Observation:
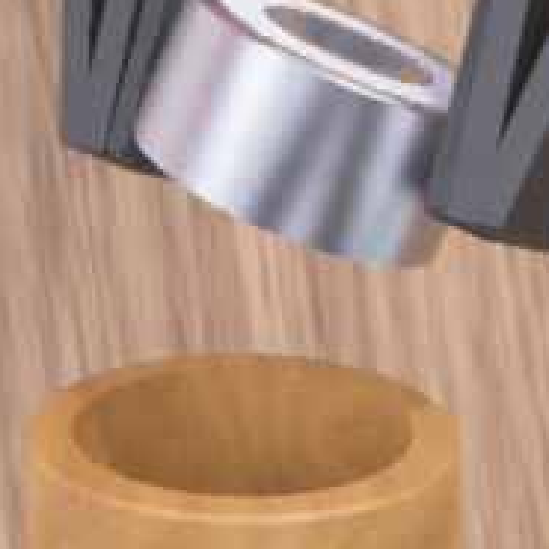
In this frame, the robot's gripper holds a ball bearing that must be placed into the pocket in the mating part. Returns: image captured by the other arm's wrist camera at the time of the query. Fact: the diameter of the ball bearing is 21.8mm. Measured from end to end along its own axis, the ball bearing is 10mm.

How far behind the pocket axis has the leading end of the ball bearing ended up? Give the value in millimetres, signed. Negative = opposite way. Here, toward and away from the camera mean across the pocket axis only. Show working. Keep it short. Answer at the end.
Leading end at [286, 187], pocket at [243, 426]
Gap along the axis ≈ 15.3 mm
Pushed straight in, it lands at [281, 403]
Its miss has a component of 23.0 px away from the viewer
Scale that way ≈ 5.55 px/mm
Offset = 23.0 / 5.55 = 4.1 mm
Answer: 4.1
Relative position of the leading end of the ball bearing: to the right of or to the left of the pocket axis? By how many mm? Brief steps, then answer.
Leading end at [286, 187], pocket at [243, 426]
Gap along the axis ≈ 15.3 mm
Pushed straight in, it lands at [281, 403]
Its miss has a component of 38.4 px to the right
Scale that way ≈ 14.85 px/mm
Offset = 38.4 / 14.85 = 2.6 mm
Answer: 2.6 mm right
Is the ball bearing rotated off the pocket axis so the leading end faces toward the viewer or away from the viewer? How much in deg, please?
2° away
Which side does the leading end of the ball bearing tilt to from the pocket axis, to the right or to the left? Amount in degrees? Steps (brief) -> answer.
Leading end at [286, 187]
10 mm back along its center line: [346, 49]
If it were straight, that would be at [289, 36]
The difference has a component of 57.6 px to the right
At about 15.57 px/mm, that's 57.6 / 15.57 = 3.7 mm
Its back end leans asin(3.7 / 10) = 22° that way, so its leading end points to the left
Answer: 22° left
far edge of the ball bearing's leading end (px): [287, 143]
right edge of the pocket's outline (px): [413, 429]
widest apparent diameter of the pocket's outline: 341 px
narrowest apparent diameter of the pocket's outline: 129 px
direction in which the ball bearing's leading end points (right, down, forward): [-0.38, 0.86, 0.33]
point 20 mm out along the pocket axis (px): [247, 132]
